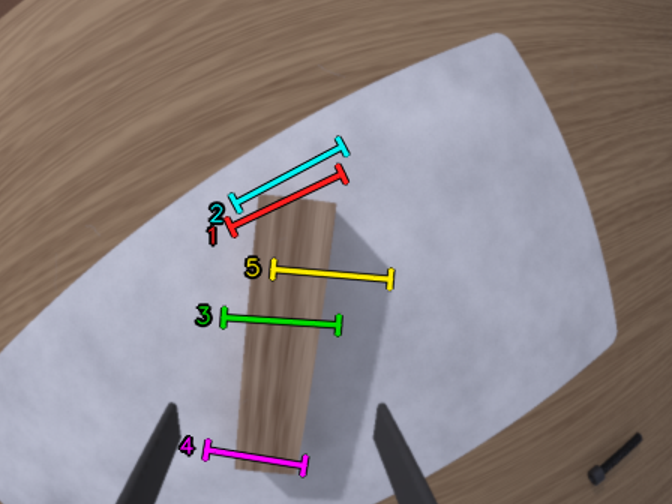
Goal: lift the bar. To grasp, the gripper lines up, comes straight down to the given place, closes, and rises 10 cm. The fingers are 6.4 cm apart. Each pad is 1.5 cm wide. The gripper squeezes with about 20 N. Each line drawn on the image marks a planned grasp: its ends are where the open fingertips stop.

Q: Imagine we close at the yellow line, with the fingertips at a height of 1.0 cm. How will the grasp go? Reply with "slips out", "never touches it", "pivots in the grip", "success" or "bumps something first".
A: bumps something first
